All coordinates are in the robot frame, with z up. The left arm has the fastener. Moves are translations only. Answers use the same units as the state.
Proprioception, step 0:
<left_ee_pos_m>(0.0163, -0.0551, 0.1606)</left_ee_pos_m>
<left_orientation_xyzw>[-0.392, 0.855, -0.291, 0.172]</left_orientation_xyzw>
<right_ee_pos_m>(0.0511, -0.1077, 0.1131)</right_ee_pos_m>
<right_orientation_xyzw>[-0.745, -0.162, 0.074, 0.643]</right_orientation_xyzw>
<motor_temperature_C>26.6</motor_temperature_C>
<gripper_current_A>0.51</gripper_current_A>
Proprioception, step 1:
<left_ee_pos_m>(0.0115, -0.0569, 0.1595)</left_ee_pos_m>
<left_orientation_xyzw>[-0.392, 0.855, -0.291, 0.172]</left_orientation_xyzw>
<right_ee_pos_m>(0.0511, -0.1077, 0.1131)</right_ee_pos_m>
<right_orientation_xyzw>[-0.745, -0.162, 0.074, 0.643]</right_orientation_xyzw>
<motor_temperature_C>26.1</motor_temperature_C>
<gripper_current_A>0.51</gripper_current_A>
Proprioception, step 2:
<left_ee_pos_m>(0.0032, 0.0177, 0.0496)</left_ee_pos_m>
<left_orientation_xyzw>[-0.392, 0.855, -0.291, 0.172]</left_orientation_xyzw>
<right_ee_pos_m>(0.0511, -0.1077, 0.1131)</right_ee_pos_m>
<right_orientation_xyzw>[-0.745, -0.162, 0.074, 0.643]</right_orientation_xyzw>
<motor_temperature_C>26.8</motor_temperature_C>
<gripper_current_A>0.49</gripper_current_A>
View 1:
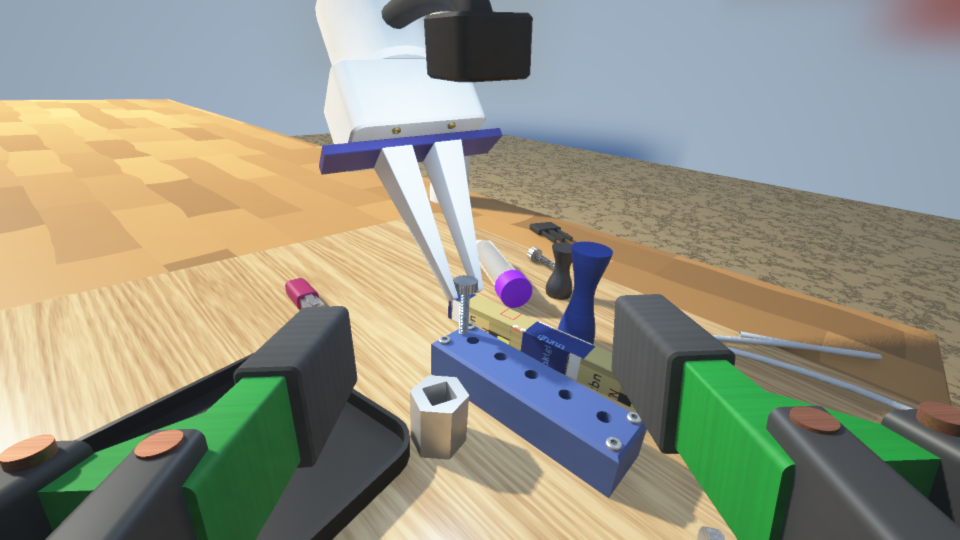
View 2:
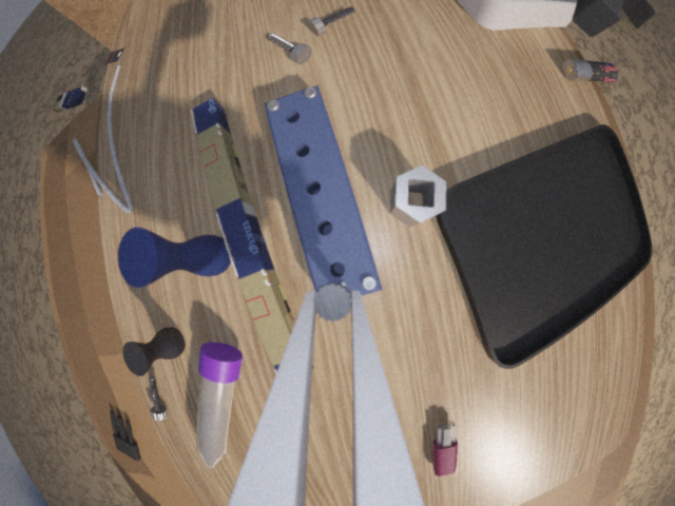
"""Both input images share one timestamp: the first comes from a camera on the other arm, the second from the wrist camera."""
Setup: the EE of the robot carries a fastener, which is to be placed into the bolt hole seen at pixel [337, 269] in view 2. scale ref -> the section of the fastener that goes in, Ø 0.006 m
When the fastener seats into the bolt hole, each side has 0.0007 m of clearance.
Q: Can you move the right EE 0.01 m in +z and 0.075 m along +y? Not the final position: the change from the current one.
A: (0.0000, 0.0750, 0.0100)
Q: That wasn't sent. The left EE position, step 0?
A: (0.0163, -0.0551, 0.1606)
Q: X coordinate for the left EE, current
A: 0.0032
